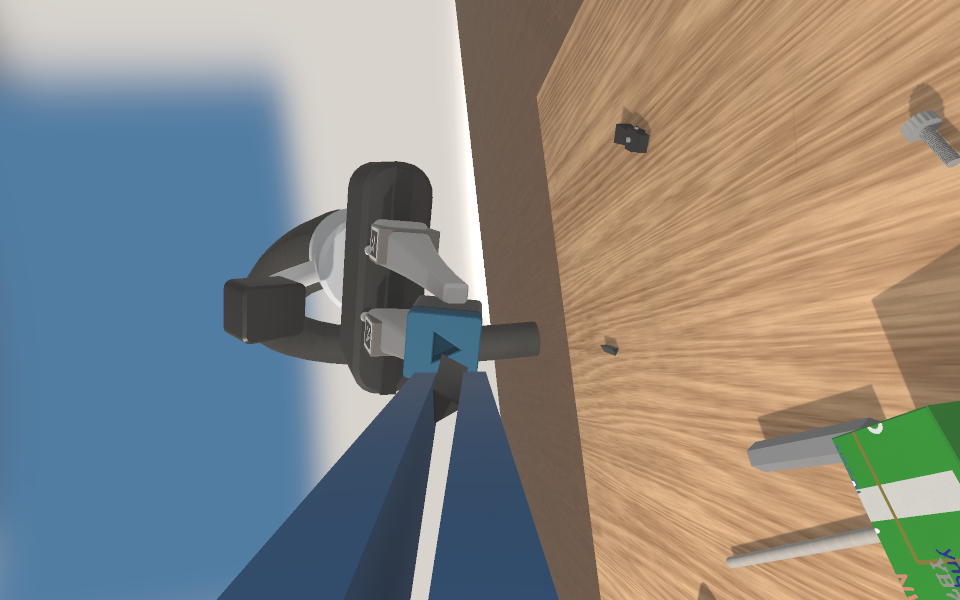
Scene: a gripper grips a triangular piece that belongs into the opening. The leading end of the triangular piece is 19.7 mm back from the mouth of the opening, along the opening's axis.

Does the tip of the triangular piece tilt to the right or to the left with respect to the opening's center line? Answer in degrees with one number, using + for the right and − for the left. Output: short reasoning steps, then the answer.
Tip at [450, 367]
20 mm back along its center line: [446, 392]
If it were straight, that would be at [446, 392]
The difference has a component of 0.0 px to the right
At about 4.06 px/mm, that's 0.0 / 4.06 = 0.0 mm
Its tail end leans asin(0.0 / 20) = 0° that way
Answer: 0

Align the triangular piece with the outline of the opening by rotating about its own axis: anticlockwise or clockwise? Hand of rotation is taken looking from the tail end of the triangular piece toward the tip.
clockwise

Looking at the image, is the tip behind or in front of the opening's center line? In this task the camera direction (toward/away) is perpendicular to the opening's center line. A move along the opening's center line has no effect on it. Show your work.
Tip at [450, 367], opening at [442, 348]
Gap along the axis ≈ 19.7 mm
Pushed straight in, it lands at [454, 348]
Its miss has a component of 2.5 px toward the viewer
Scale that way ≈ 2.98 px/mm
Offset = 2.5 / 2.98 = 0.8 mm
Answer: in front

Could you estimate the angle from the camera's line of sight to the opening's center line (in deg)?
17

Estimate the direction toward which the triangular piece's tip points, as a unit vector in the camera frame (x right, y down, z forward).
[0.00, -0.18, 0.98]

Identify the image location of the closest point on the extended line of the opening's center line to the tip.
[437, 367]
